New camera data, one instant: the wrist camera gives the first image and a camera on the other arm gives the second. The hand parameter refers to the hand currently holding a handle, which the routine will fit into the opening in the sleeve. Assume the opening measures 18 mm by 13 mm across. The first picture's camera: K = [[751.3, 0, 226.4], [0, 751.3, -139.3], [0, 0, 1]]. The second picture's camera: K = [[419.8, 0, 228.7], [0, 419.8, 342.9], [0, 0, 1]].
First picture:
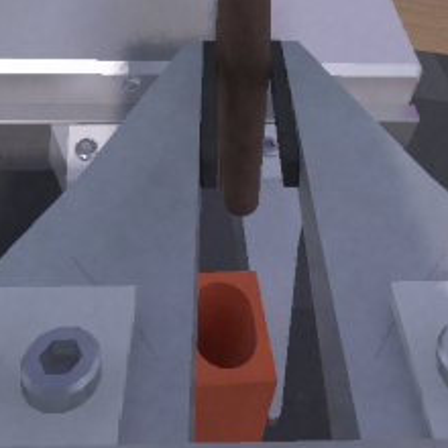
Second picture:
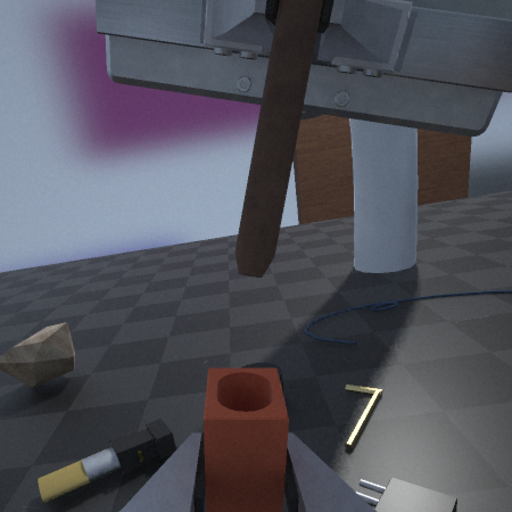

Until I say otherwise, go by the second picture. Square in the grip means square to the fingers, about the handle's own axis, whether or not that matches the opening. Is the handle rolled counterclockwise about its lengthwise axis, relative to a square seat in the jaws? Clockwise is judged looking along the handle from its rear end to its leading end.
Yes

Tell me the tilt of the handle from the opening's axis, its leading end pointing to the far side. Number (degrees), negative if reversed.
-18

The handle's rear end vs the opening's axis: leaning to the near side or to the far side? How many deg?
Far side, 18°

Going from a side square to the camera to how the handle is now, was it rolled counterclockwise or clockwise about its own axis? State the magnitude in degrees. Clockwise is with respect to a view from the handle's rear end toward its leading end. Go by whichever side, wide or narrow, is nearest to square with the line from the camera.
Counterclockwise, 11°

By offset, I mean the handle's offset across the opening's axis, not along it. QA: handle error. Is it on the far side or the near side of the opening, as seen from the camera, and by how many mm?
Near side, 6.3 mm

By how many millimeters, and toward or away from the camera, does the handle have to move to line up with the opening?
6.3 mm away from the camera.

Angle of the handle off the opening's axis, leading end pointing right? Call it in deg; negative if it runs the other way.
-9

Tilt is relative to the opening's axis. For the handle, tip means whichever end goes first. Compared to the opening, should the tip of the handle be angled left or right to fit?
Right.
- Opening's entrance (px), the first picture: (223, 323)
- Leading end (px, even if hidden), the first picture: (237, 194)
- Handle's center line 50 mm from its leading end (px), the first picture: (242, 53)
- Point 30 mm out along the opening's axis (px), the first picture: (246, 220)
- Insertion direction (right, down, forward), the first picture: [-0.14, 0.90, 0.42]
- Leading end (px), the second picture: (250, 275)
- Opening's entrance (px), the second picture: (244, 390)
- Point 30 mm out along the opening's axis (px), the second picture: (246, 264)
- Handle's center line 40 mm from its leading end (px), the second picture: (290, 57)
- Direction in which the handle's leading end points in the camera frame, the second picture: [-0.18, 0.98, 0.12]
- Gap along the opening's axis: 29.4 mm
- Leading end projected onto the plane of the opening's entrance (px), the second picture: (247, 404)
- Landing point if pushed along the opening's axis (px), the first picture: (217, 293)

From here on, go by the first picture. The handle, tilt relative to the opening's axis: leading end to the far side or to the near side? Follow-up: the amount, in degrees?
Far side, 20°

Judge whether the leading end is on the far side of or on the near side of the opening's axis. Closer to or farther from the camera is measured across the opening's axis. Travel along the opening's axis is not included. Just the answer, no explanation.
Far side

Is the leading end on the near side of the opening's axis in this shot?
No

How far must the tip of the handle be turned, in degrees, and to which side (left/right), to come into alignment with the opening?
4 degrees, left
